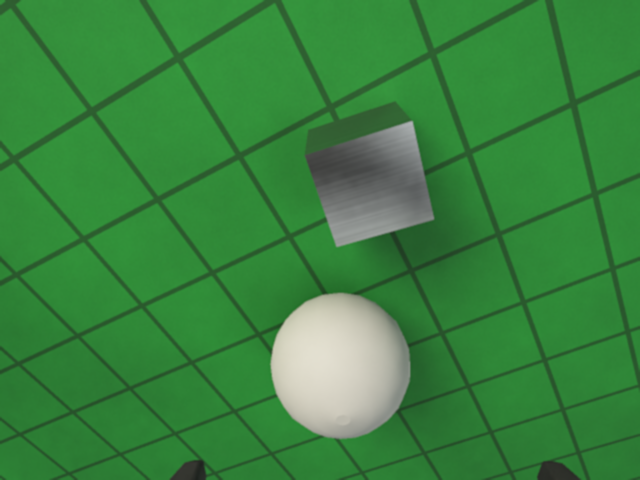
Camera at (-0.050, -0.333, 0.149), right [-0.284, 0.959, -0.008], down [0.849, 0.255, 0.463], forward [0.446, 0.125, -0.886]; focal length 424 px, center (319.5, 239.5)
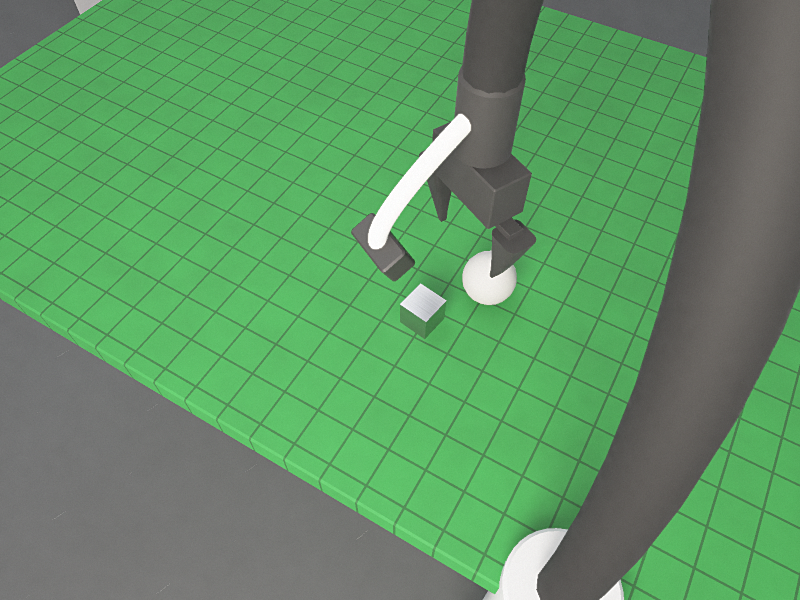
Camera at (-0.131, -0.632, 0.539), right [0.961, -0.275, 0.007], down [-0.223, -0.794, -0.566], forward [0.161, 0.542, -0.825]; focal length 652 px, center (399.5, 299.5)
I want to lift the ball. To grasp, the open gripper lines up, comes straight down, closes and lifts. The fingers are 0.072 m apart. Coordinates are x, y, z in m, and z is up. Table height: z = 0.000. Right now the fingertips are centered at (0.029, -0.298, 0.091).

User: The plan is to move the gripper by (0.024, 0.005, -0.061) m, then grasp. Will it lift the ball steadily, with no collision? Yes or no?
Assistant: Yes

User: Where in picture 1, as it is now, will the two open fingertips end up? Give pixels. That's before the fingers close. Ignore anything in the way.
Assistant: (248, 355) and (443, 355)

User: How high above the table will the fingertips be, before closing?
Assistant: 0.030 m
